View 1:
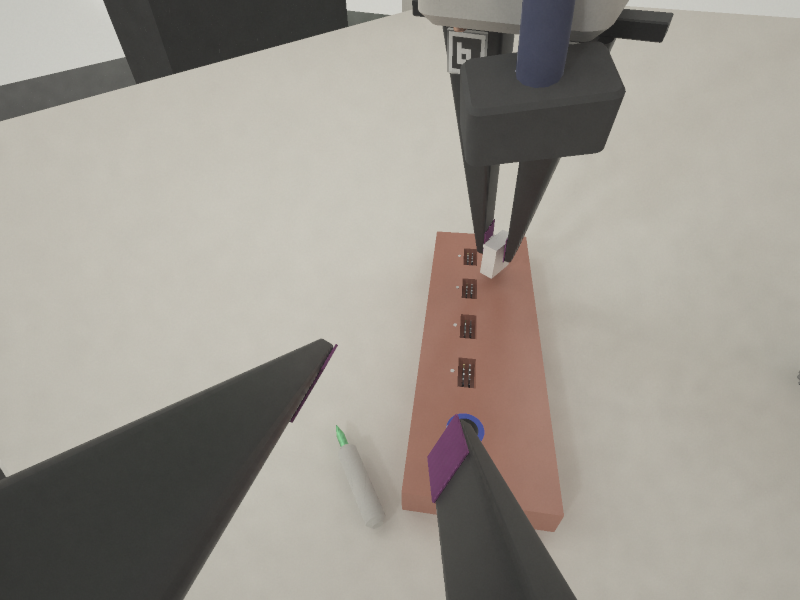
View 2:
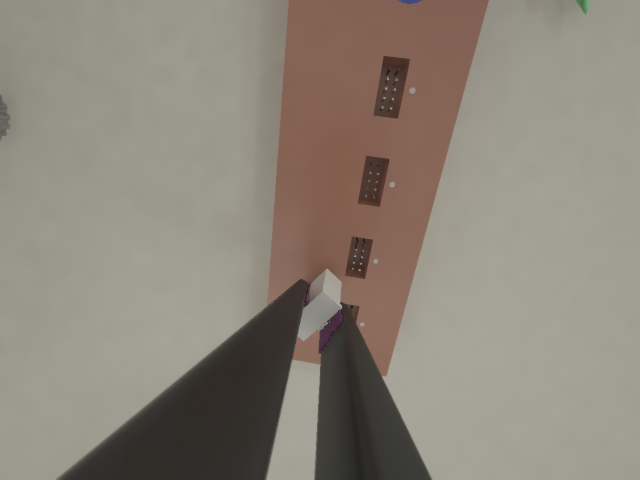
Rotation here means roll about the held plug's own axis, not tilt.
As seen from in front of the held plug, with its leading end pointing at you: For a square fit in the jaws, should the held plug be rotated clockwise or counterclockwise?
clockwise

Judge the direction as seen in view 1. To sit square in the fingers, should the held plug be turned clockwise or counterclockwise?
counterclockwise

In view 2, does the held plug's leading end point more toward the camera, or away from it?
away
